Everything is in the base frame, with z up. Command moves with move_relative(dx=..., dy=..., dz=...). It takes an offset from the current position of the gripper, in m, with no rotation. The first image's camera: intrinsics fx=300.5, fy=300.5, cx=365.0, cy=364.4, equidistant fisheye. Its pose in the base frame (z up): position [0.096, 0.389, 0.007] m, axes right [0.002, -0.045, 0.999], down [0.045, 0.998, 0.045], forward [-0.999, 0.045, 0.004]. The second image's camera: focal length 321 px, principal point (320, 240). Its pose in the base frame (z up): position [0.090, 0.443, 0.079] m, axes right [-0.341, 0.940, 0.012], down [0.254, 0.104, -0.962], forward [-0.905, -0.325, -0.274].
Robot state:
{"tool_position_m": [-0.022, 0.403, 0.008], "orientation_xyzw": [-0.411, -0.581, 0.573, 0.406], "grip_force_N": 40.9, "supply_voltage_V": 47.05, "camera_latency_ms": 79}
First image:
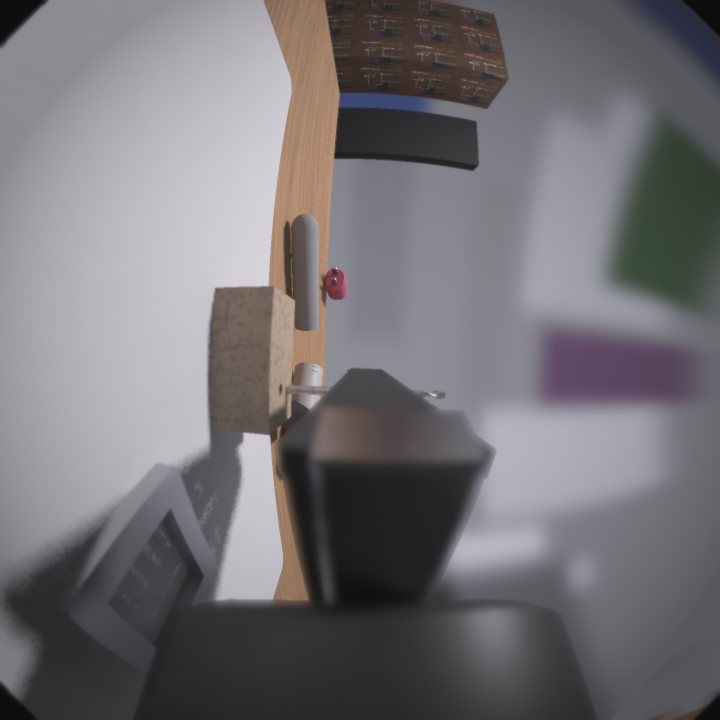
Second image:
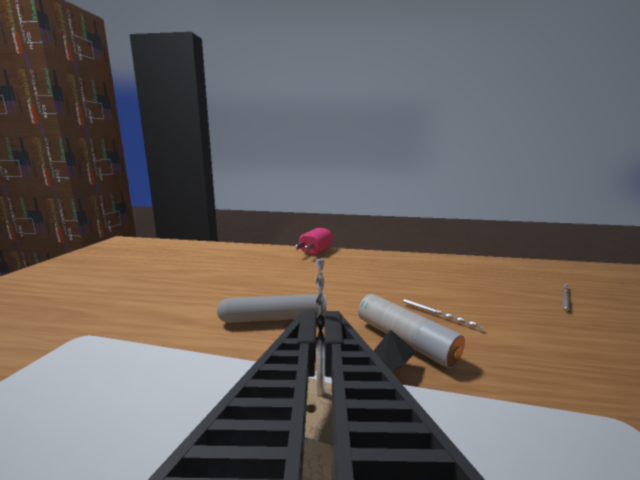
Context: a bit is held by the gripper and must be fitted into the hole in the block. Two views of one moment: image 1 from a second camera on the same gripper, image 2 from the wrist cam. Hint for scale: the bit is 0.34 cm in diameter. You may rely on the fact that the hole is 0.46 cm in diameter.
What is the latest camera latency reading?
79 ms
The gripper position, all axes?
[-0.022, 0.403, 0.008]
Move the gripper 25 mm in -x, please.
move_relative(dx=-0.025, dy=0.000, dz=0.000)
